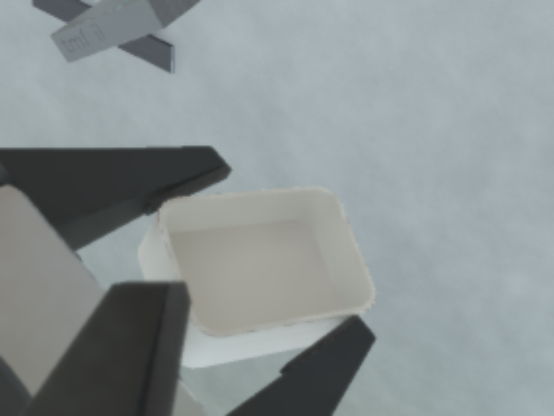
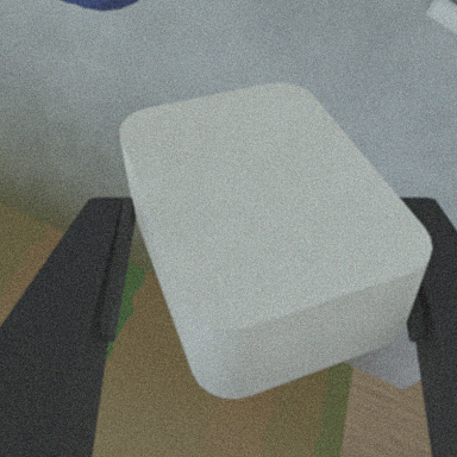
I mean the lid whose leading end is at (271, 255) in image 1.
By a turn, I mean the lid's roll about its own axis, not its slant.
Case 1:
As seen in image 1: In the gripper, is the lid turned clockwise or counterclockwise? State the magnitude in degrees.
23 degrees clockwise

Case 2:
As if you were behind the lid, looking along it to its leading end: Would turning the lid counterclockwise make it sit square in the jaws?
no

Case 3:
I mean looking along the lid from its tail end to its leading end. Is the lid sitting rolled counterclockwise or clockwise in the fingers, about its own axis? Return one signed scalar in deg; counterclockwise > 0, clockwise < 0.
23
